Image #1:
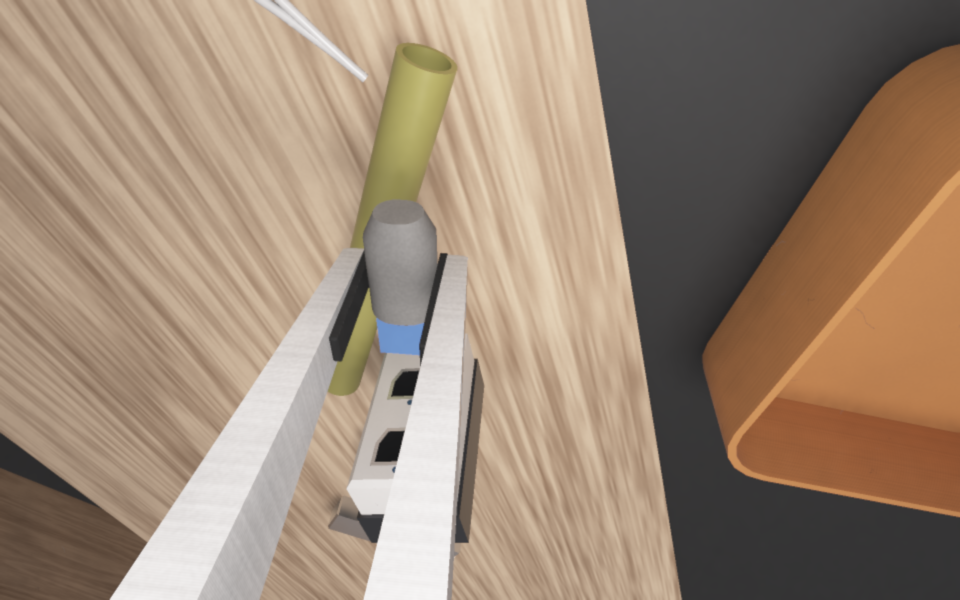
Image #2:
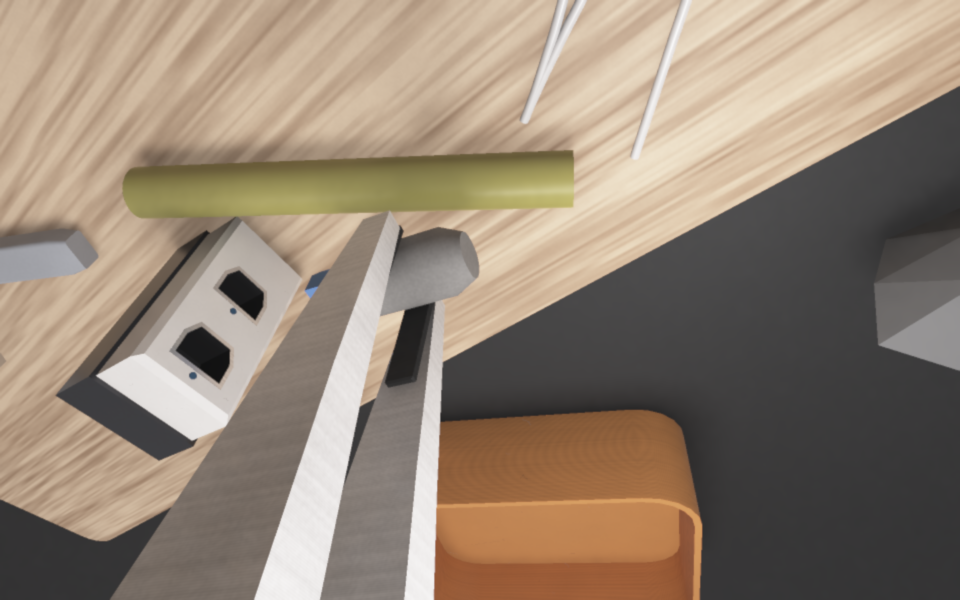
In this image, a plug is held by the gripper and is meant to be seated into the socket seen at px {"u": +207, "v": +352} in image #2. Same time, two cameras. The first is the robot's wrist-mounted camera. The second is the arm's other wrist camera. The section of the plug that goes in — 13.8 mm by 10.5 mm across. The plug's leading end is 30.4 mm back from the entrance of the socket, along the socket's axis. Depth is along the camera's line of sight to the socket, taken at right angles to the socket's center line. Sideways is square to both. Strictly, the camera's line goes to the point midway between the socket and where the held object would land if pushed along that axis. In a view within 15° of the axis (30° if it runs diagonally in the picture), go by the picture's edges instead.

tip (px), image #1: (408, 341)
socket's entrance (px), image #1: (400, 445)
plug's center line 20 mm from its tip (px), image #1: (404, 286)
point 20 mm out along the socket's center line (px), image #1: (382, 403)
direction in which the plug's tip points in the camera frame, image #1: [-0.02, 0.76, 0.65]
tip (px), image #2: (324, 297)
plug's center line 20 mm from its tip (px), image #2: (388, 278)
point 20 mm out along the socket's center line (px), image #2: (257, 326)
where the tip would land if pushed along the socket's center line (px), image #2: (249, 335)
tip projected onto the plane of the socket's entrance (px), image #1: (432, 409)
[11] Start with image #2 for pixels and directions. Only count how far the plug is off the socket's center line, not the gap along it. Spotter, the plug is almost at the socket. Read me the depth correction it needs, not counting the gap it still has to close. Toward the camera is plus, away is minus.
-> +16 mm
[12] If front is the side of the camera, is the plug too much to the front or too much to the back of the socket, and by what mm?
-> Too much to the back, 16 mm.
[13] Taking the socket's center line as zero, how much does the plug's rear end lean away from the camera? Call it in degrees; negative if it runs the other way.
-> 5
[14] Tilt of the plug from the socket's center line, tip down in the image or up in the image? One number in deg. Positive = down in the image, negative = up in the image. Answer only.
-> -9
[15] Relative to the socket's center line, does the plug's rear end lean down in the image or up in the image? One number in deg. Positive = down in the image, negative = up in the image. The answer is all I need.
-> 9
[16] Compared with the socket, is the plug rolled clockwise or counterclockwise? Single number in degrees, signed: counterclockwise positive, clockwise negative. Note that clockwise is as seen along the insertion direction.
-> 0
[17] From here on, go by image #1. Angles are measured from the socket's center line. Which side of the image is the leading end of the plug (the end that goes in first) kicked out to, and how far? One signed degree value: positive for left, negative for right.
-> 10°
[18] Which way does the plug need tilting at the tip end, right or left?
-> Right
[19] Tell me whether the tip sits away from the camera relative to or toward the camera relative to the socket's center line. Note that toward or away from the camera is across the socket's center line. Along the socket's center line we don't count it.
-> away
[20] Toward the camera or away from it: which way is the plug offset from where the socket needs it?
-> Away
